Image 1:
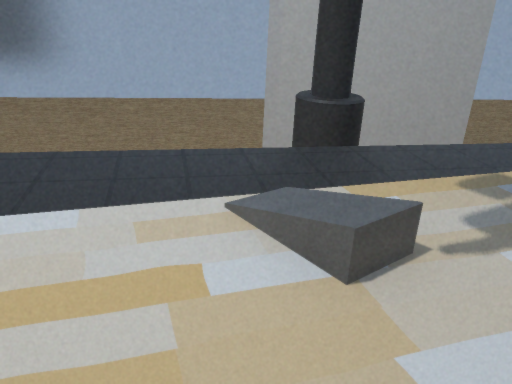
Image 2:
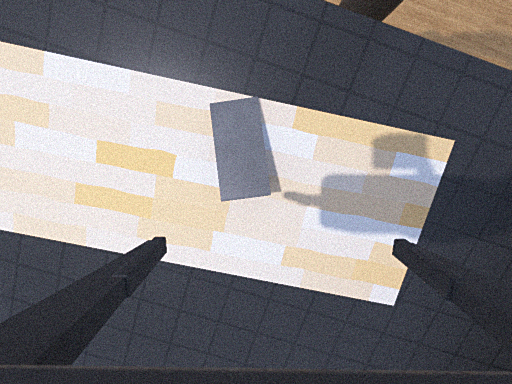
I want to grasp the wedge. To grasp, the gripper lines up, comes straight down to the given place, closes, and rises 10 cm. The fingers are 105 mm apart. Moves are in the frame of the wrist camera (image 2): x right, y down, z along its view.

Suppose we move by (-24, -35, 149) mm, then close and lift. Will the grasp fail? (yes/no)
no
